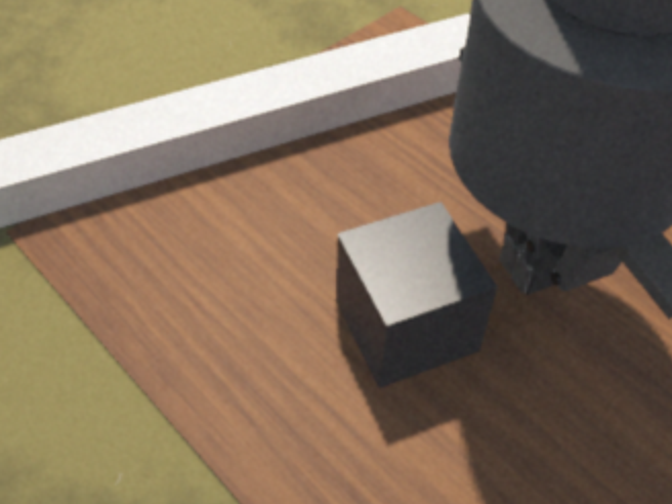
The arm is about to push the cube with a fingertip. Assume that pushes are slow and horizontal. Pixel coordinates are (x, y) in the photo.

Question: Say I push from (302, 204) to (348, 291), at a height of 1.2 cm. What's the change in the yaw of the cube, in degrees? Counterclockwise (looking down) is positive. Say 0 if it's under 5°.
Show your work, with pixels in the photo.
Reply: In the photo, it goes mostly down.
The center of mass is at (410, 294). Projected to the push's height, it's at (408, 306).
The push's line passes left of the center of mass.
Pushing down, left of the center of mass, turns it counterclockwise.
Answer: 42
